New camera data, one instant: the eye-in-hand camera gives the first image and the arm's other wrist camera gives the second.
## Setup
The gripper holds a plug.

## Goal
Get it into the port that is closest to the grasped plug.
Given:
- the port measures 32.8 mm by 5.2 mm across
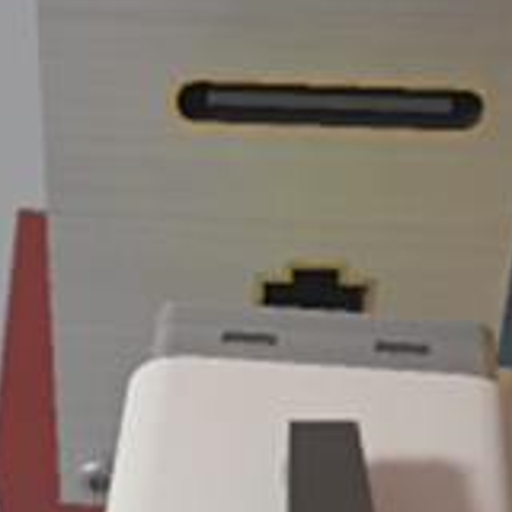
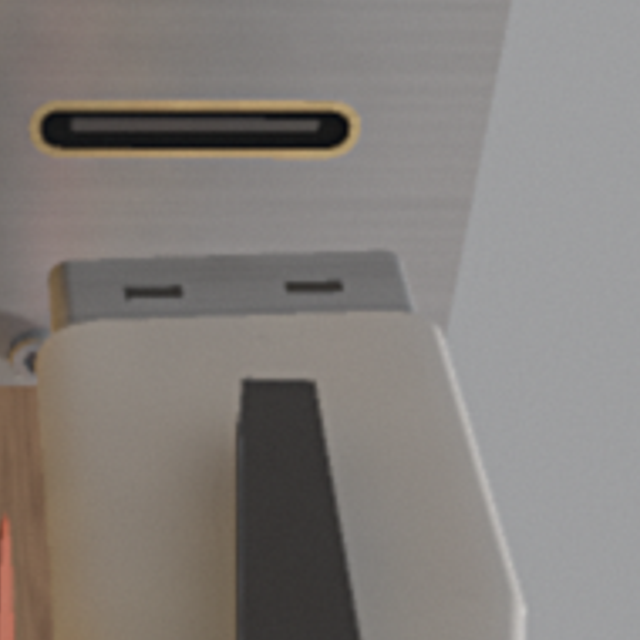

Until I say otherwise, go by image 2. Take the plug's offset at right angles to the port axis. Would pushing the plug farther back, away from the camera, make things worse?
No

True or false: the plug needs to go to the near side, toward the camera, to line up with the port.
False

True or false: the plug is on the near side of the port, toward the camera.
True

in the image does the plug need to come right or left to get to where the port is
left

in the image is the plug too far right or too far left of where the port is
too far right

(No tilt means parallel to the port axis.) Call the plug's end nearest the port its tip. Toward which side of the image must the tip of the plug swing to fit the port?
Right

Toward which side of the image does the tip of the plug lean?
Left

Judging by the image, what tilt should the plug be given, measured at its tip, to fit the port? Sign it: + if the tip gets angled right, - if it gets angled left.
3°
